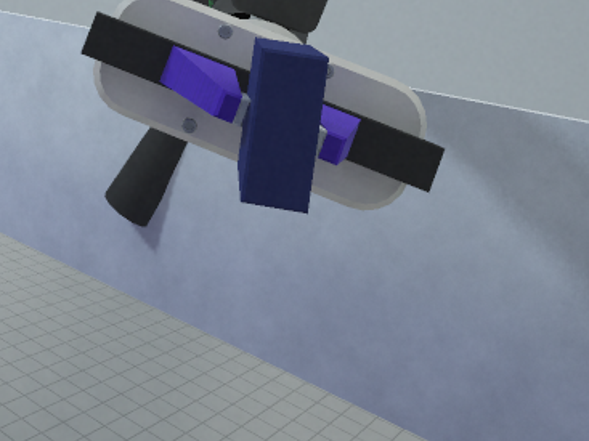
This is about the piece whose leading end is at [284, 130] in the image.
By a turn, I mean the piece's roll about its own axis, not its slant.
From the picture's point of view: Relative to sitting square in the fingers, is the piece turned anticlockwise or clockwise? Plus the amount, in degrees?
13.1° anticlockwise
